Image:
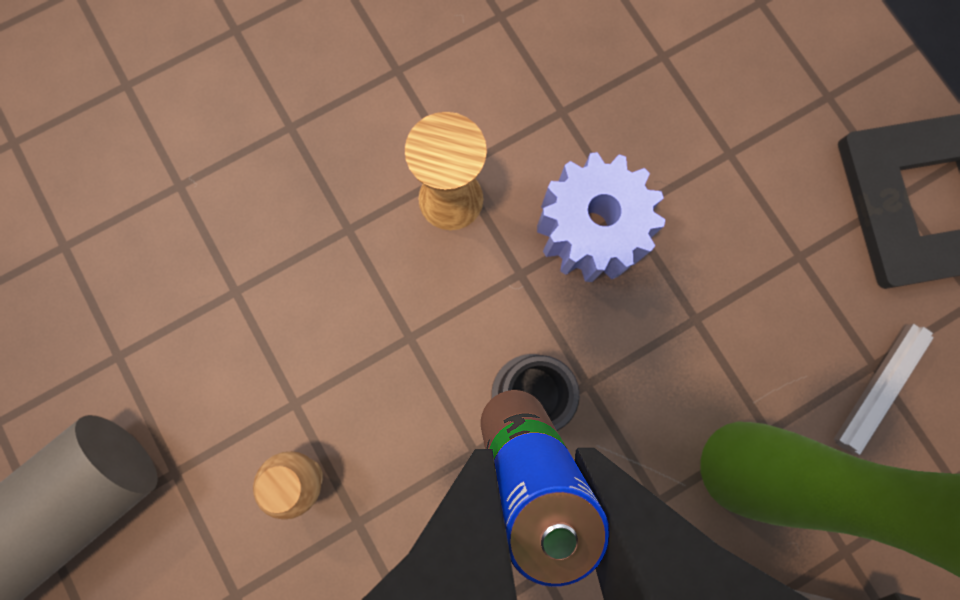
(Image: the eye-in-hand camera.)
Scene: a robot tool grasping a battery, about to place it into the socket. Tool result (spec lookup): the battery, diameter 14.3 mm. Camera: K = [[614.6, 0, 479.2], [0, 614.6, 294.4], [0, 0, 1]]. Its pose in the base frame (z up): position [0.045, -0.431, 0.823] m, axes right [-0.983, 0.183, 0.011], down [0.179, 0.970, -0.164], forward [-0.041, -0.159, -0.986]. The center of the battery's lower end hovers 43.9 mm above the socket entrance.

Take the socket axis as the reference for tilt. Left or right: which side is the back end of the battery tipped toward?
Right

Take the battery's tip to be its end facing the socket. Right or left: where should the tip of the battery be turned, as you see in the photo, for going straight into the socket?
right

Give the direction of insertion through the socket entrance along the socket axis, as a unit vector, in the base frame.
[0.00, 0.00, -1.00]
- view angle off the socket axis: 6°

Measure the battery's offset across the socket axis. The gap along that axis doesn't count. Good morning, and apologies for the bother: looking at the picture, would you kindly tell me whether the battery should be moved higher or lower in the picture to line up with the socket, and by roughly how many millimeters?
Higher, by 6 mm

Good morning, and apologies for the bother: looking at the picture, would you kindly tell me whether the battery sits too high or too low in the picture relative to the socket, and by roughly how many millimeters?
Too low, by 6 mm

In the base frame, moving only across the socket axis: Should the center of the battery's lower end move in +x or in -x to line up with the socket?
-x

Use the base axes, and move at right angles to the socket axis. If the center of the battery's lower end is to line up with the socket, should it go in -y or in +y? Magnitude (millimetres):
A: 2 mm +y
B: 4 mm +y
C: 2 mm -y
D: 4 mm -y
D
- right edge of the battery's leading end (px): (546,421)
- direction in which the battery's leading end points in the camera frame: [-0.07, -0.11, 0.99]
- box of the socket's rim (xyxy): [512, 365, 569, 423]
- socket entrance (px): (540,394)
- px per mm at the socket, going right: 3.5
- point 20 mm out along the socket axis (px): (549,393)
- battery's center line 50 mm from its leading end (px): (558,538)

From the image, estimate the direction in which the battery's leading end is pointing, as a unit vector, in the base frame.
[0.00, -0.28, -0.96]
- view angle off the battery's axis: 19°

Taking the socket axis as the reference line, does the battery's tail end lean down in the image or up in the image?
down

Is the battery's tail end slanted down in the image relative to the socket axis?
yes

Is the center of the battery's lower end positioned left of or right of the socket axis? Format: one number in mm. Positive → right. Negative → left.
-11

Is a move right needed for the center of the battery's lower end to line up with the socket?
yes
